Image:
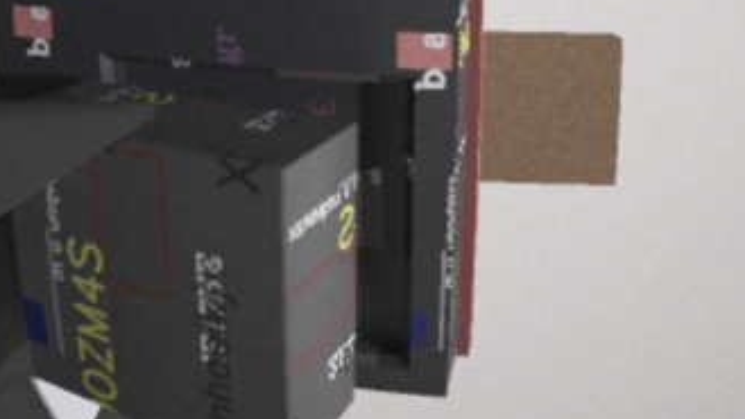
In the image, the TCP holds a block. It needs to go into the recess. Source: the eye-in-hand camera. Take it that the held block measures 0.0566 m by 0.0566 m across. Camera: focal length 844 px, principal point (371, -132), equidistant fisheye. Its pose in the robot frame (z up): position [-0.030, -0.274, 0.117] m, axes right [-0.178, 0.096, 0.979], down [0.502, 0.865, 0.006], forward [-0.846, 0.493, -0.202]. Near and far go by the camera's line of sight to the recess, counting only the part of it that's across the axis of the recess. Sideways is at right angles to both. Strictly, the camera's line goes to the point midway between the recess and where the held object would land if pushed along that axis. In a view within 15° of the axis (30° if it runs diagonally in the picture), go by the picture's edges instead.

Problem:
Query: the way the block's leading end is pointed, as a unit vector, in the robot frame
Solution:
[-0.84, 0.51, 0.18]

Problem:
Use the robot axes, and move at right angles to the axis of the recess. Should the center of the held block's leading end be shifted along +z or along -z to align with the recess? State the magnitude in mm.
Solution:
+z, 2.5 mm

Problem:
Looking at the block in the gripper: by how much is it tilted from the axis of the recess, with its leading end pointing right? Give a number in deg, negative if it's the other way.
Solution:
9

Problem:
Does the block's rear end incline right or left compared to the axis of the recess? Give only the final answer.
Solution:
left

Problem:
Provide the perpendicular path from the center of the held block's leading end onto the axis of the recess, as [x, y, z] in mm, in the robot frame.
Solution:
[0.2, 0.3, 2.5]

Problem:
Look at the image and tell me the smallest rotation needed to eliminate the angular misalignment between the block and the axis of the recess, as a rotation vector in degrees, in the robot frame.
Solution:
[-5, -9, 2]

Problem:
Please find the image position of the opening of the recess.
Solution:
(252, 219)

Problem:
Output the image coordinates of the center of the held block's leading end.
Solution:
(218, 241)

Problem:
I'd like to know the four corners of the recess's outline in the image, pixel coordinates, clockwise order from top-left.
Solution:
(108, 62), (404, 86), (400, 362), (130, 319)

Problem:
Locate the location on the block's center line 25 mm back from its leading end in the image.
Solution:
(140, 292)

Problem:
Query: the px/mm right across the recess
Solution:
5.0

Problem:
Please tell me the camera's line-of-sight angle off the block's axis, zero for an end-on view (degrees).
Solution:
40°

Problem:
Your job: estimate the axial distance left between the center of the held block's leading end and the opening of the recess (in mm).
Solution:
11.9 mm

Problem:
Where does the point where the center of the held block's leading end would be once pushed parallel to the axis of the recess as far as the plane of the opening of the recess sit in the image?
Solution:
(240, 216)
